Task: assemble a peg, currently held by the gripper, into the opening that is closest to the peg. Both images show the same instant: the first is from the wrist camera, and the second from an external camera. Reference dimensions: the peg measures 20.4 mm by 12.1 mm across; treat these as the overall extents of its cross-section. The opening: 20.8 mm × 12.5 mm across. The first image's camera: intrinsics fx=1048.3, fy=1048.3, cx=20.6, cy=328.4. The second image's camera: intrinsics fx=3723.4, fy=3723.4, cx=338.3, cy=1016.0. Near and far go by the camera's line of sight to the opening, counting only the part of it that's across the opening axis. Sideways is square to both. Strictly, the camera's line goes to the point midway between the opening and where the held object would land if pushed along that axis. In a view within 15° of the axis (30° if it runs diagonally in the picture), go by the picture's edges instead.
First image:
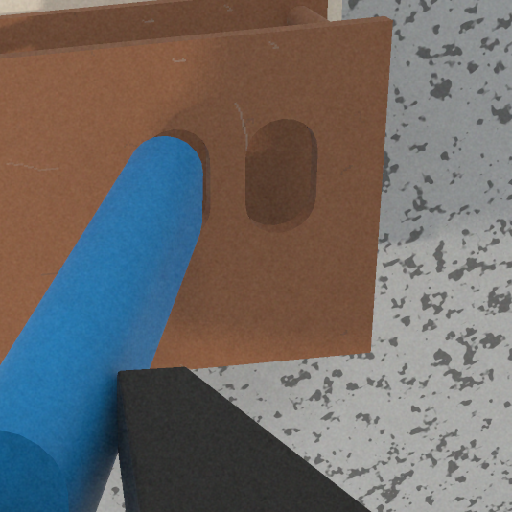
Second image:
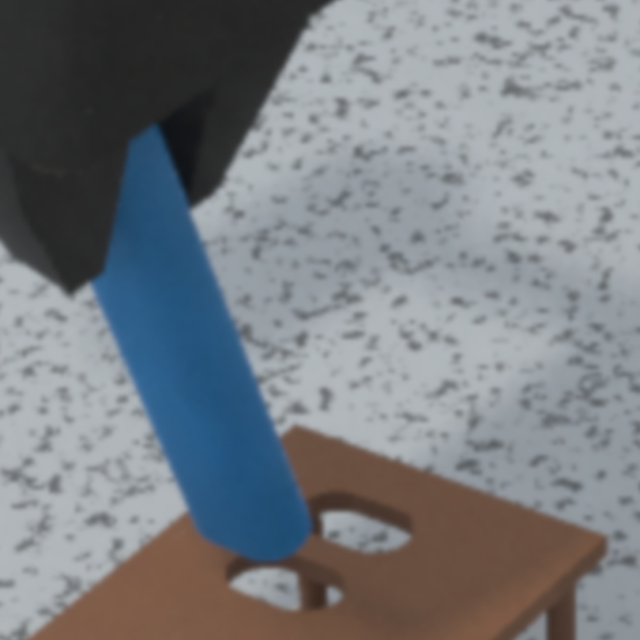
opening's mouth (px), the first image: (174, 187)
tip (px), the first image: (165, 196)
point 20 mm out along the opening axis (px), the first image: (195, 228)
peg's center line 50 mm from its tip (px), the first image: (97, 336)
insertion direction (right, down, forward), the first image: [-0.03, -0.44, 0.89]
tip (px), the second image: (252, 522)
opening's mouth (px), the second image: (285, 579)
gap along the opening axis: 11.9 mm
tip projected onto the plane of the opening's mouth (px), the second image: (258, 584)
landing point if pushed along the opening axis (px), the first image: (154, 173)

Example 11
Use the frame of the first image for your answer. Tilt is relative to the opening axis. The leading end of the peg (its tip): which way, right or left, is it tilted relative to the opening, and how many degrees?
Right, 17°

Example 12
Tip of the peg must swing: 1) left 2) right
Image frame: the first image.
1

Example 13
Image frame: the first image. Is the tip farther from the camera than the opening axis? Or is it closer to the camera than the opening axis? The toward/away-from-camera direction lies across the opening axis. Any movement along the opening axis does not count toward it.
closer

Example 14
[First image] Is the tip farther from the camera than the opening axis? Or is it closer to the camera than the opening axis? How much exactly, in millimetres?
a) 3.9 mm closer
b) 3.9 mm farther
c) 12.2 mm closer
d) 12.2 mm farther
a

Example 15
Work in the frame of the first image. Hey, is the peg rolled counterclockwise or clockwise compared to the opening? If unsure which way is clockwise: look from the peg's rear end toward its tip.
clockwise

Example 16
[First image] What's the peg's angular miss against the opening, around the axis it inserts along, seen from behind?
2 degrees clockwise

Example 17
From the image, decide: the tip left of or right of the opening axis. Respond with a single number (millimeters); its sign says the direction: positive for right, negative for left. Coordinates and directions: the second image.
-4.4

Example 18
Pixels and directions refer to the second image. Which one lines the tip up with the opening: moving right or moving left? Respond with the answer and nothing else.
right
